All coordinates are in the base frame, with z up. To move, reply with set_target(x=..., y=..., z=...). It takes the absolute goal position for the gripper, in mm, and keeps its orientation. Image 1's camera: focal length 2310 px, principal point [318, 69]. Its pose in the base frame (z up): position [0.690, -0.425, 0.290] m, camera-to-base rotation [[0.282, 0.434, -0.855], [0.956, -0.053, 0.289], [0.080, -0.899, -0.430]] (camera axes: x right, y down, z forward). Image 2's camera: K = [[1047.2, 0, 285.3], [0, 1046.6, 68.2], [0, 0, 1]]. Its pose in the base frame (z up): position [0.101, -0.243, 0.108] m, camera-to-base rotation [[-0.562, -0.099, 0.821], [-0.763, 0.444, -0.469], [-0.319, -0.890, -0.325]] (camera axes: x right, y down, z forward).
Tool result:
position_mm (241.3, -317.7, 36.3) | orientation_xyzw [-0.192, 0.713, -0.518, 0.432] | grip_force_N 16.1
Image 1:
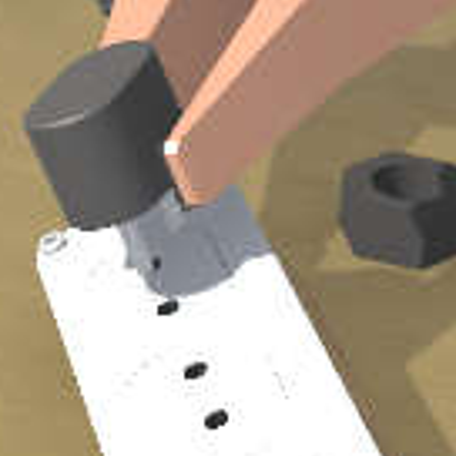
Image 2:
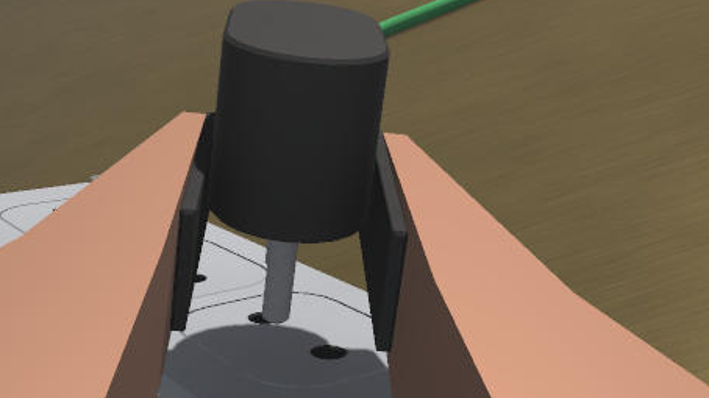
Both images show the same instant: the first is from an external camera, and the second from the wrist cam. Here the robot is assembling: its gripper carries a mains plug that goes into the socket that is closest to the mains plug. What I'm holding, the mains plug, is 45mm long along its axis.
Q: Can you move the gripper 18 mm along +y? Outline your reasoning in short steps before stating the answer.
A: Now at (241.3, -317.7, 36.3)
Move by (0.0, 18.0, 0.0)
x: 241.3 + 0.0 = 241.3
y: -317.7 + 18.0 = -299.7
z: 36.3 + 0.0 = 36.3
Answer: set_target(x=241.3, y=-299.7, z=36.3)

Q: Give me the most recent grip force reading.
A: 16.1 N

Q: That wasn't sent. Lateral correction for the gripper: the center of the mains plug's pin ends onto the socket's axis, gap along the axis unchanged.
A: set_target(x=241.9, y=-321.6, z=34.6)
